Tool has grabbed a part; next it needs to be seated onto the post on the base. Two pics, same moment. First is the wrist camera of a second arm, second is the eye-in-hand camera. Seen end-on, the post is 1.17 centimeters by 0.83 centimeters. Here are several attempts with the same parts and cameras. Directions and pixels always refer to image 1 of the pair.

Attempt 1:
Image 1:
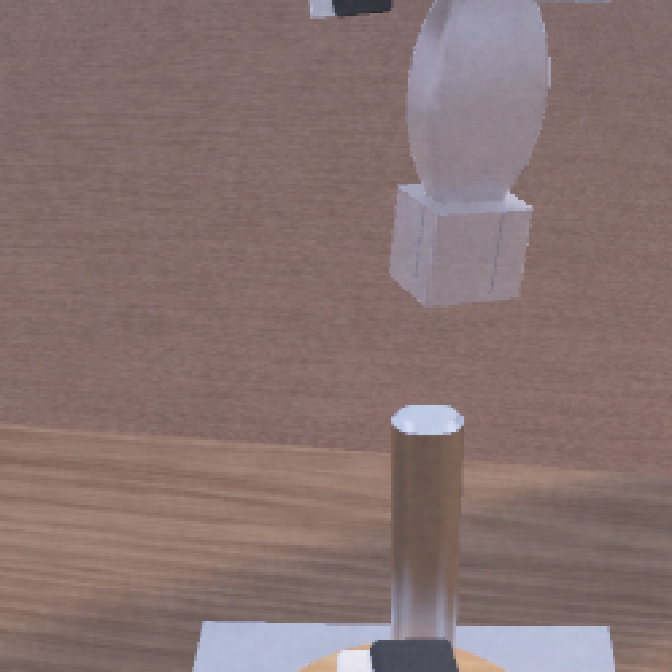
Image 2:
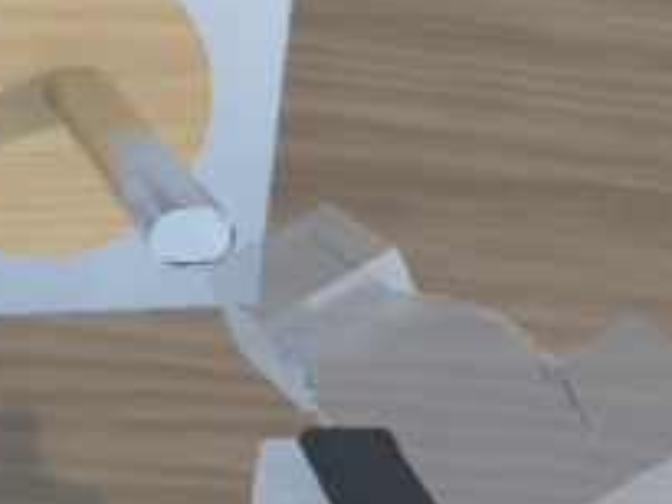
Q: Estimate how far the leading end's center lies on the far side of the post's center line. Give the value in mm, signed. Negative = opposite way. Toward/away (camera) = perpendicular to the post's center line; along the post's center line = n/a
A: 3.9
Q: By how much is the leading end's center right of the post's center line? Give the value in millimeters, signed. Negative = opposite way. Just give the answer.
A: 3.7
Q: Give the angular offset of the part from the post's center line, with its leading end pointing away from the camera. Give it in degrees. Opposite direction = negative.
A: -1.8
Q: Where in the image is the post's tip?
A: (428, 413)
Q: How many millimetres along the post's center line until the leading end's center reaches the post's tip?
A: 20.4 mm

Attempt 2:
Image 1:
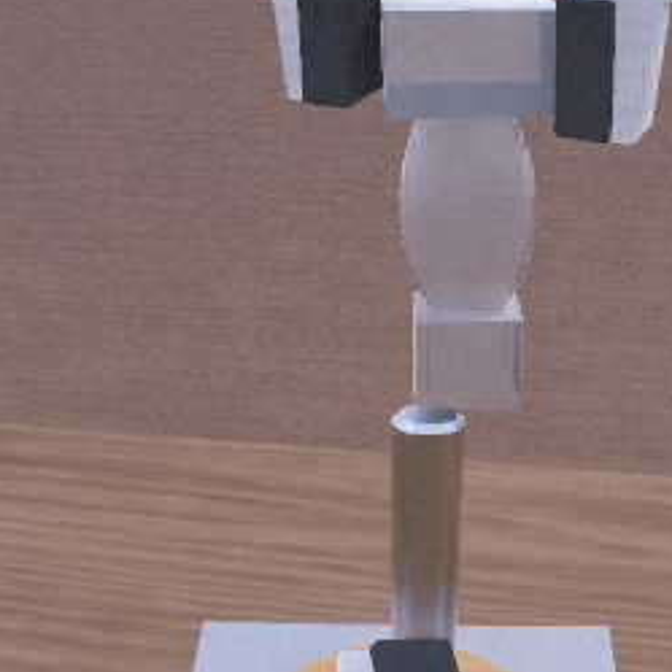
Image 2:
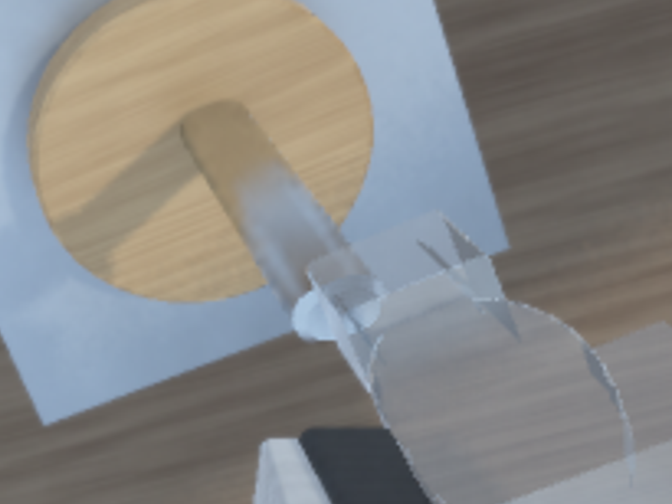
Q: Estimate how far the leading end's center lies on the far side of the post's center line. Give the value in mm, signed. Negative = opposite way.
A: 3.5
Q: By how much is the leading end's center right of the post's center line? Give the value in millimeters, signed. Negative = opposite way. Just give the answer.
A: 5.9
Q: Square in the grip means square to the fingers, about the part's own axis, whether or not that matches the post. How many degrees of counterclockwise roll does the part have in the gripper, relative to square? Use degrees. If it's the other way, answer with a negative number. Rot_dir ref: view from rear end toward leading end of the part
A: 26.1
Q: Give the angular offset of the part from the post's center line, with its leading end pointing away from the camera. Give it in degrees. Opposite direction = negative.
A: -4.3
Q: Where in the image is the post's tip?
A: (428, 413)
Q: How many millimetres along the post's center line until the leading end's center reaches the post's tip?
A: 2.2 mm
